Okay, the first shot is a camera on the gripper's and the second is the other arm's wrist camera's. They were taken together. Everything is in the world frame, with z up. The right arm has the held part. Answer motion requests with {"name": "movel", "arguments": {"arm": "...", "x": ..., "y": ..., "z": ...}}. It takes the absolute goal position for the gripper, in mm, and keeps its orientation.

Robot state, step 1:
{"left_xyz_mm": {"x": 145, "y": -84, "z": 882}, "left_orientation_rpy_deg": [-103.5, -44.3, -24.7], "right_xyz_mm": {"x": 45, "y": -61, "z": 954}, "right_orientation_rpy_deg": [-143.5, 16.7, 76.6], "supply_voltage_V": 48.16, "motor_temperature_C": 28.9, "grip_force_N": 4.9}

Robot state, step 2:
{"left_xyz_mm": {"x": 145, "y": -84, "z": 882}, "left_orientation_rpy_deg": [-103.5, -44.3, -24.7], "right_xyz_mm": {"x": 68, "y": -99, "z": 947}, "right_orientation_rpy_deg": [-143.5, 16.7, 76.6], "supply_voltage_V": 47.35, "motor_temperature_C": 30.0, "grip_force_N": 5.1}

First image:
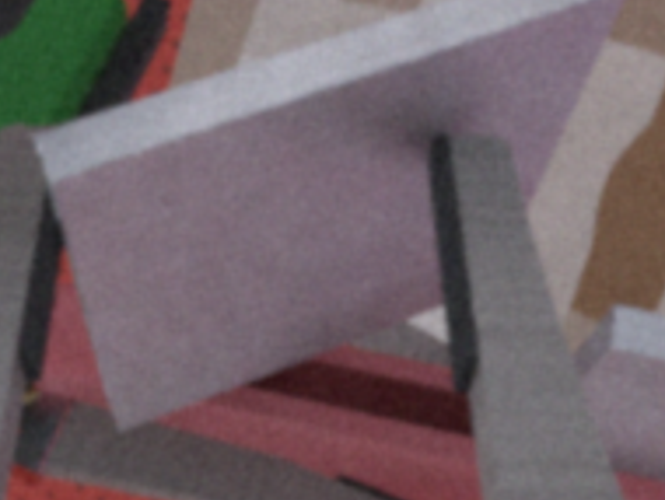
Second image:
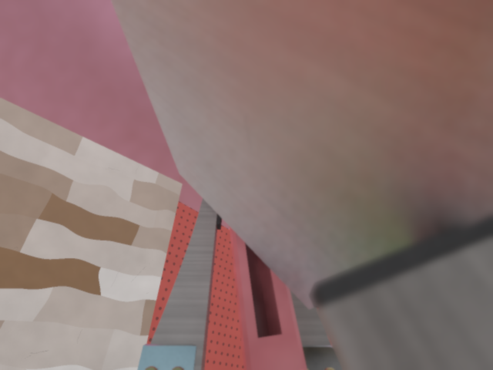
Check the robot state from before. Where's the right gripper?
{"x": 68, "y": -99, "z": 947}

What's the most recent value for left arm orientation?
[-103.5, -44.3, -24.7]

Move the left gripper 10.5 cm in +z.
{"name": "movel", "arguments": {"arm": "left", "x": 145, "y": -84, "z": 987}}
